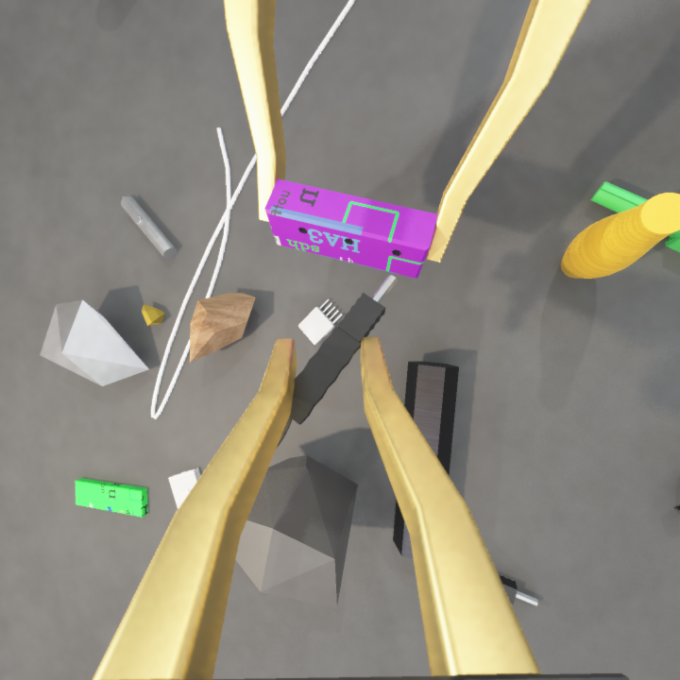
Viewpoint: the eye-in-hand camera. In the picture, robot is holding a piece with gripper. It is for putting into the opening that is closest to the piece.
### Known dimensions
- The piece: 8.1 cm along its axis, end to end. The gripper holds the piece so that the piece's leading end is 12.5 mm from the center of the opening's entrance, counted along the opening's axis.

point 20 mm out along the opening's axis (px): (383, 298)
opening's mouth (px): (396, 252)
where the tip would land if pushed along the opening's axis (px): (401, 249)
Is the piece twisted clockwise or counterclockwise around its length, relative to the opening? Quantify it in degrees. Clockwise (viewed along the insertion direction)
Hard to tell from this view: probably between 15 degrees clockwise and 25 degrees counterclockwise. A closer look or another angle would help.
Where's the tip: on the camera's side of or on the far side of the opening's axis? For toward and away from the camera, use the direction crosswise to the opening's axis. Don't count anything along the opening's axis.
camera's side
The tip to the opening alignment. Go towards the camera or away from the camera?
away
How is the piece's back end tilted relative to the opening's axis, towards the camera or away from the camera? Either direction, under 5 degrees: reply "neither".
away
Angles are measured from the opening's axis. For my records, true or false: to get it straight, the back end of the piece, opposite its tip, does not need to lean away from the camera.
True
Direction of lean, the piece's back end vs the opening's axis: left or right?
left
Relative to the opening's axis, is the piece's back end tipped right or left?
left
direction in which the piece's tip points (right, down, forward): [0.60, -0.78, 0.15]
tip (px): (393, 278)
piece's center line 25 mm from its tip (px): (352, 331)
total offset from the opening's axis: 0.30 cm
